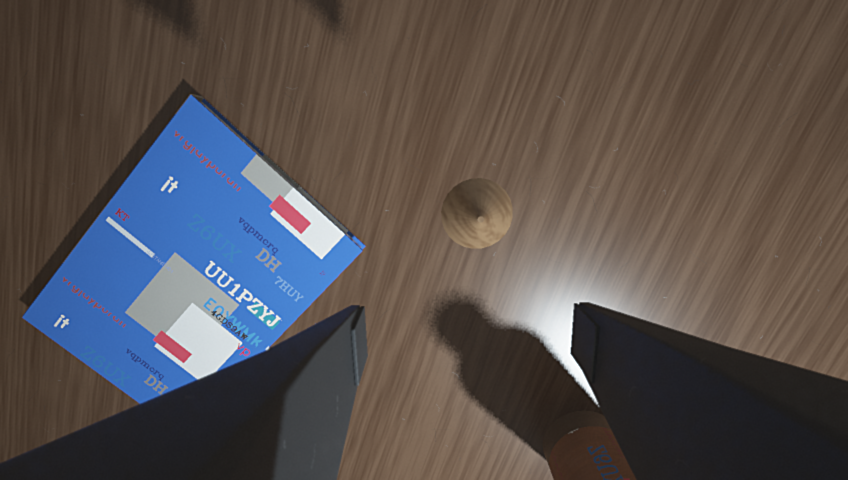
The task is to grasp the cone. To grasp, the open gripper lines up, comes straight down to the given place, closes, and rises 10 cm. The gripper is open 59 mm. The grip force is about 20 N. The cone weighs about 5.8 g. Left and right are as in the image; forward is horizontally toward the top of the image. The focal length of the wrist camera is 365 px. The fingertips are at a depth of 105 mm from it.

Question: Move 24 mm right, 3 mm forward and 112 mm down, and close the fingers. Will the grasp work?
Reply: No
